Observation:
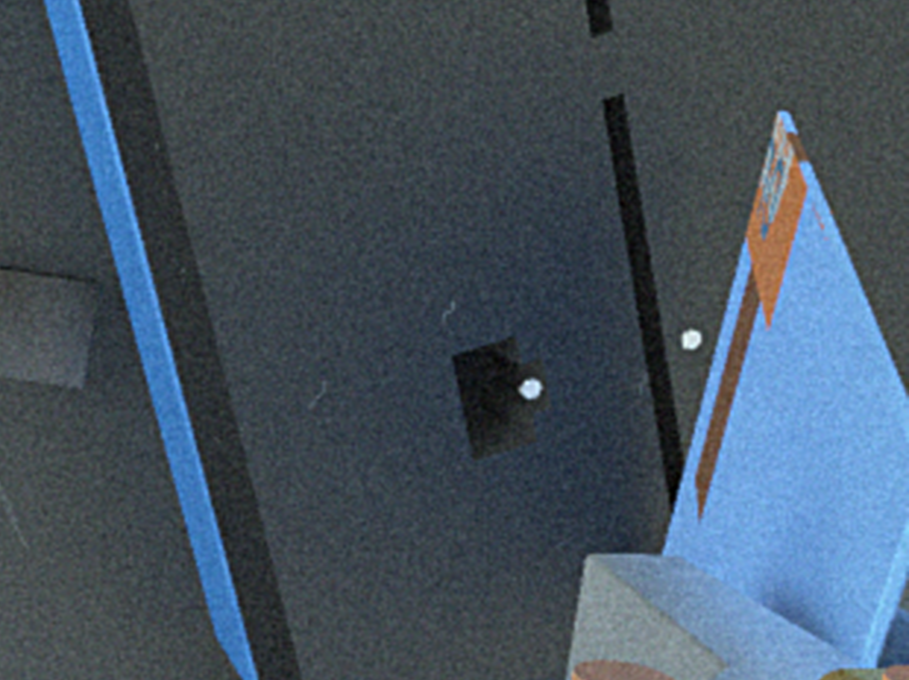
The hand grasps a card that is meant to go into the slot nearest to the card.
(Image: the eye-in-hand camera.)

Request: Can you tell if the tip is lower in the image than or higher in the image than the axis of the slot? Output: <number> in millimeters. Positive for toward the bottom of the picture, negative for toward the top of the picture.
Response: 0.0
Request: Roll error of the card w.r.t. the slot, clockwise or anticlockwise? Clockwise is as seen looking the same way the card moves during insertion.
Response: clockwise
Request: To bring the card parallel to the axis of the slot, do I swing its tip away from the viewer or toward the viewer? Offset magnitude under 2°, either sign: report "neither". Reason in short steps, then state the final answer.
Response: Tip at (715, 371)
30 mm back along its center line: (732, 491)
If it were straight, that would be at (898, 434)
The difference has a component of 102.2 px toward the viewer
At about 10.41 px/mm, that's 102.2 / 10.41 = 9.8 mm
Its back end leans asin(9.8 / 30) = 19° that way, so its tip points away from the viewer
=> toward
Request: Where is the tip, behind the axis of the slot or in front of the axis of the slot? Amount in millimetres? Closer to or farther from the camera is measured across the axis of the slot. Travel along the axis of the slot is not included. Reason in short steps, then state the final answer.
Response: Tip at (715, 371), slot at (654, 350)
Gap along the axis ≈ 6.8 mm
Pushed straight in, it lands at (682, 359)
Its miss has a component of 29.3 px away from the viewer
Scale that way ≈ 8.51 px/mm
Offset = 29.3 / 8.51 = 3.4 mm
=> 3.4 mm behind
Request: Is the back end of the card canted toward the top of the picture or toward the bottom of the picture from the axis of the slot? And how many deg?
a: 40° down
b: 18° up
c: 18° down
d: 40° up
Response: c
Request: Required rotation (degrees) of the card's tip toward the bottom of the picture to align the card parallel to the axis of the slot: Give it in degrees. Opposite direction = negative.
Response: 18
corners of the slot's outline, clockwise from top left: (601, 100), (623, 93), (703, 576), (682, 582)
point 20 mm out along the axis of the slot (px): (756, 384)
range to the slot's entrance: 18.3 cm
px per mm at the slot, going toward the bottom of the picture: 9.5
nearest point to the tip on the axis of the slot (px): (686, 360)
